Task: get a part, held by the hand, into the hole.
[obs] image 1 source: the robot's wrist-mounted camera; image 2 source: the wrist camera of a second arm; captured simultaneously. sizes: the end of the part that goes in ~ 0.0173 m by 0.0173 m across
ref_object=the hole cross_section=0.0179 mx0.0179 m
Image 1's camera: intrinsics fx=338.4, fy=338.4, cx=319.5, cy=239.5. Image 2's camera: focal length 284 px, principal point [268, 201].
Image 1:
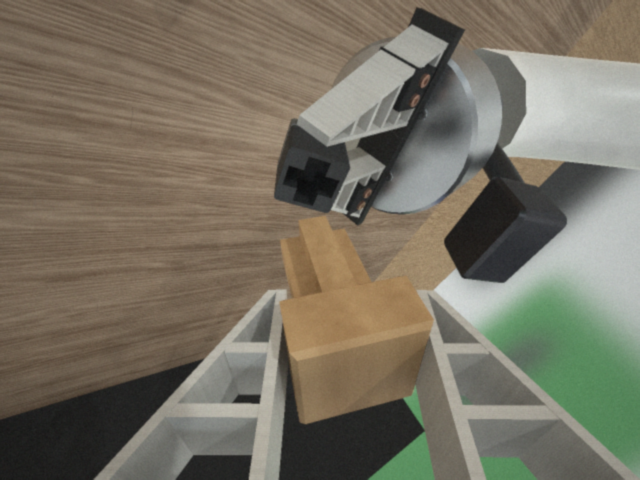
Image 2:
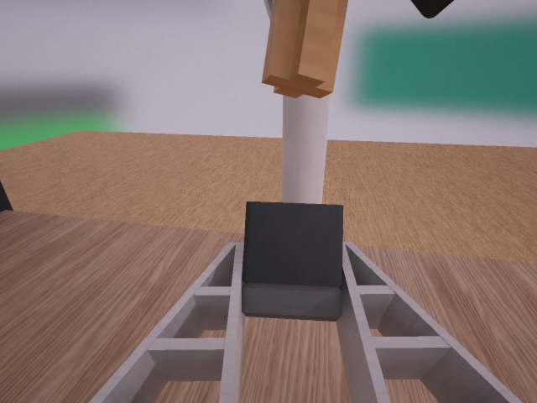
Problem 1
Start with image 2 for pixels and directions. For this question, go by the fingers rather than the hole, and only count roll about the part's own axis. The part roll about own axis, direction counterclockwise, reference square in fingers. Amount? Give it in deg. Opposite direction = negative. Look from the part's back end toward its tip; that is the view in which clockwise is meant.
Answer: +1

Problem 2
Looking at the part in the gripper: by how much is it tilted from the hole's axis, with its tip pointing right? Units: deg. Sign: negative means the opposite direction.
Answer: -7

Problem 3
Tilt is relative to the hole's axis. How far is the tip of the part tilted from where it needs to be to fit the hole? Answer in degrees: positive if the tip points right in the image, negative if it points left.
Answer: -7°

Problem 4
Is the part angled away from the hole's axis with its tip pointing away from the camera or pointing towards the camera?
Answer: away

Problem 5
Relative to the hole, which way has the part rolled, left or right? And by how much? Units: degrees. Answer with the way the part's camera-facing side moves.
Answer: 21 deg right
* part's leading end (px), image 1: [313, 244]
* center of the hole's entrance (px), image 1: [311, 182]
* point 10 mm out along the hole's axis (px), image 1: [311, 199]
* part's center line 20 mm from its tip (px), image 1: [333, 299]
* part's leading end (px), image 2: [297, 87]
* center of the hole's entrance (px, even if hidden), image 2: [292, 207]
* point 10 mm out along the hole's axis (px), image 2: [293, 167]
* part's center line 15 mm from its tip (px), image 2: [306, 28]
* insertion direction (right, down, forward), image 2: [-0.04, 0.99, -0.10]
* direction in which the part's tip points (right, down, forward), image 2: [-0.15, 0.99, 0.07]
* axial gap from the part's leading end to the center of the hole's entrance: 31 mm
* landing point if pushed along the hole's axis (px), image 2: [292, 207]
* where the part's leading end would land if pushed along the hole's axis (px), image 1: [311, 182]
